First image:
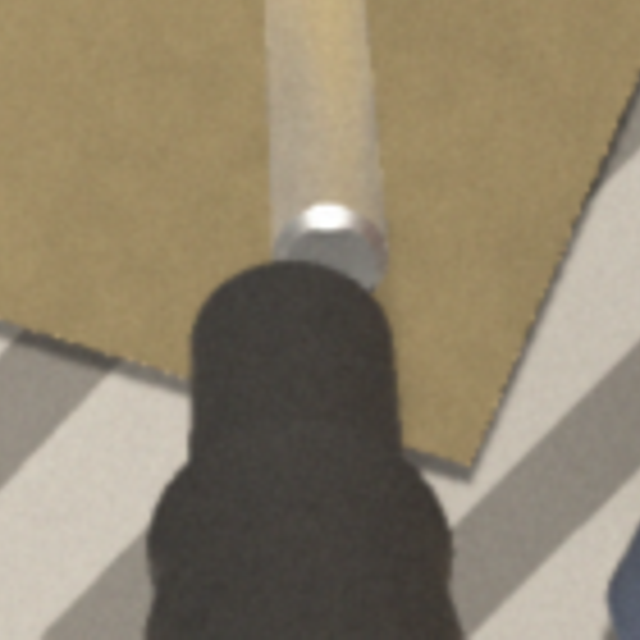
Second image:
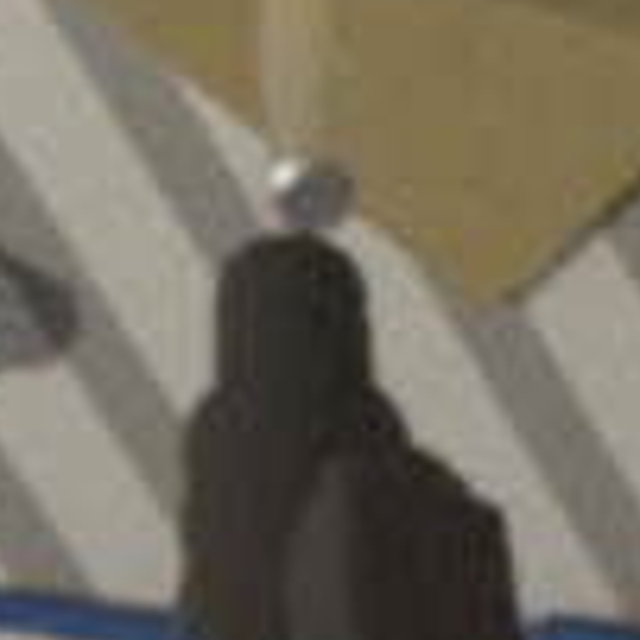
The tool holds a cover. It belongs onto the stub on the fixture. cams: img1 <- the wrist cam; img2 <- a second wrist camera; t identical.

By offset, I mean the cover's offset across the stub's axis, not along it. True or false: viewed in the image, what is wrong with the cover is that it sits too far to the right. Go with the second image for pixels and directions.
False
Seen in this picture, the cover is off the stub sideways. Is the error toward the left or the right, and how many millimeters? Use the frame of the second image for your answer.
Toward the left, 2 mm
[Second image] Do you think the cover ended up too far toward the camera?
No
